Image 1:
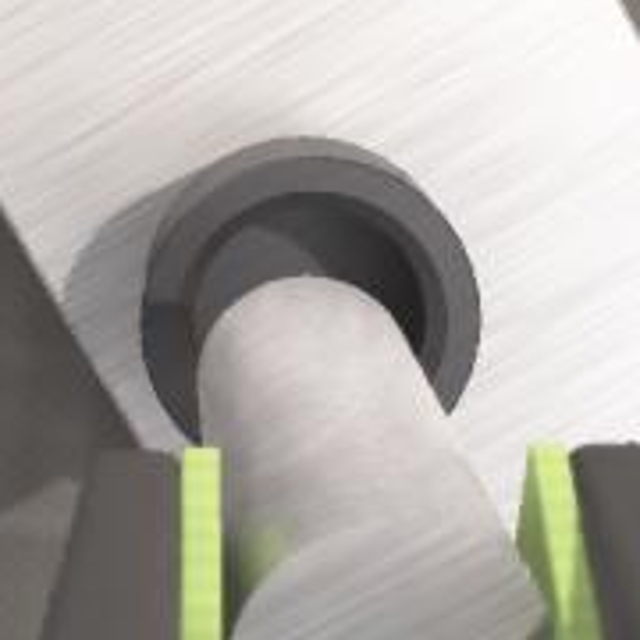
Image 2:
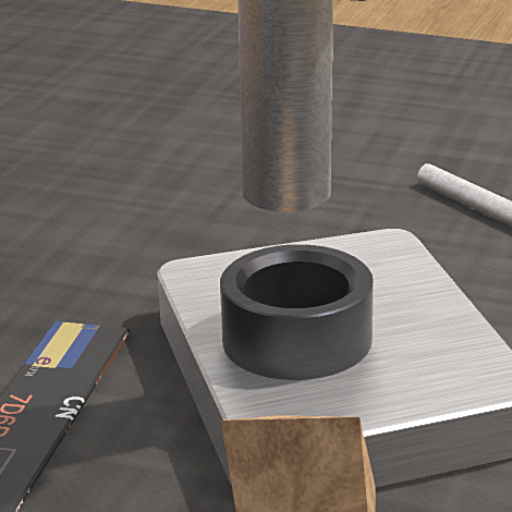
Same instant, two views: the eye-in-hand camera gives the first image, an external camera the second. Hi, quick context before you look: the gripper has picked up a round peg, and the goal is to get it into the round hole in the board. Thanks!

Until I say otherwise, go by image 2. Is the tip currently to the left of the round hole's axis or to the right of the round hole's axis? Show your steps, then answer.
Tip at (286, 192), round hole at (297, 278)
Gap along the axis ≈ 21.9 mm
Pushed straight in, it lands at (288, 277)
Its miss has a component of 9.0 px to the left
Scale that way ≈ 4.34 px/mm
Offset = 9.0 / 4.34 = 2.1 mm
Final answer: left

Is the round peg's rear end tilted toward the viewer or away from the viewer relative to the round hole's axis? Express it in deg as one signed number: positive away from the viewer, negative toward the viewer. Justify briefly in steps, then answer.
If it were straight, the round peg would be seen about 65° from end-on
It's seen about 64° from end-on
Its rear end leans 65 - 64 = 1° toward the viewer, so its tip points away from the viewer
Final answer: -1
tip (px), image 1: (304, 380)
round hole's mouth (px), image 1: (311, 325)
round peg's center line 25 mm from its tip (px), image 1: (329, 462)
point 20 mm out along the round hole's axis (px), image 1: (325, 372)
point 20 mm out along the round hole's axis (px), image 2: (295, 200)
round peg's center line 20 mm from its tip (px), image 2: (286, 109)
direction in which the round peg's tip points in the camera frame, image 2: [-0.06, 0.87, 0.48]
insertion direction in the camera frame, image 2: [-0.04, 0.88, 0.47]
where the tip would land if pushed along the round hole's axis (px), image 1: (291, 328)

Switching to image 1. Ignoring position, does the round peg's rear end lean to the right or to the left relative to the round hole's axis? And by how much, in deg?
1° right

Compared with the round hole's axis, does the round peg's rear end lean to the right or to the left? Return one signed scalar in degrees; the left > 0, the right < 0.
-1
